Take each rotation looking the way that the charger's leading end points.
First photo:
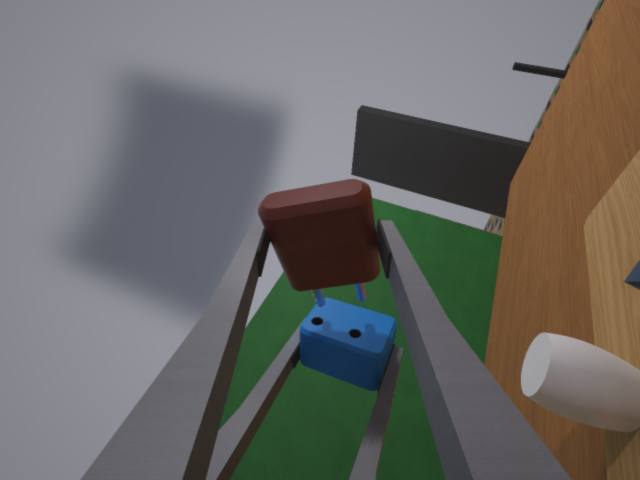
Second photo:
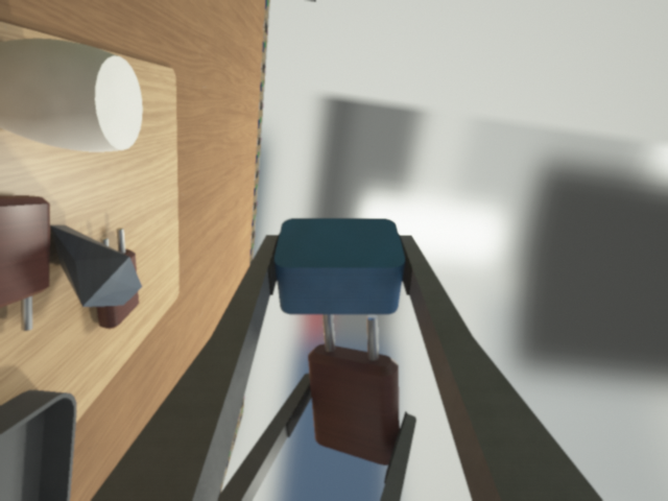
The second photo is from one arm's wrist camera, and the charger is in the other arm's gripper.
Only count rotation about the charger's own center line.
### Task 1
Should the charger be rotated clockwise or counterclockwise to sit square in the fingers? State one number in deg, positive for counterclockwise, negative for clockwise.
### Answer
-1.9

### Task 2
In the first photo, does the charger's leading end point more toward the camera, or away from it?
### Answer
away
